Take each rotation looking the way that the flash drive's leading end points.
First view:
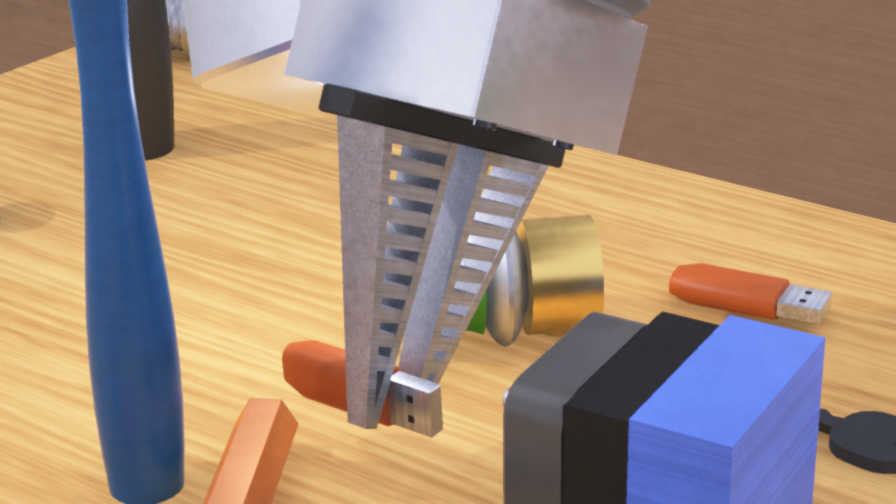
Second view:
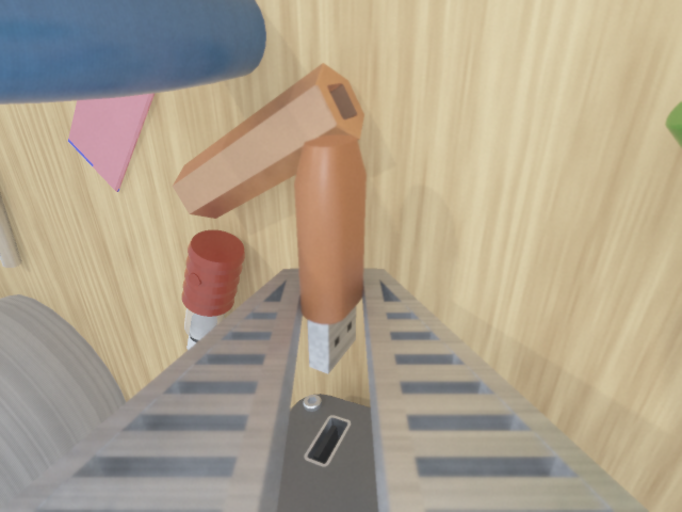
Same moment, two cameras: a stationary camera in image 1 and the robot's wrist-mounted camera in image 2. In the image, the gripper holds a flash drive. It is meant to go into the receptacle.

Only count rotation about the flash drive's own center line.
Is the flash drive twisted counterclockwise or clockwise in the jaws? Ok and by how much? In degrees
28° clockwise
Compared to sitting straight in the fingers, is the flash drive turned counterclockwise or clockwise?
clockwise
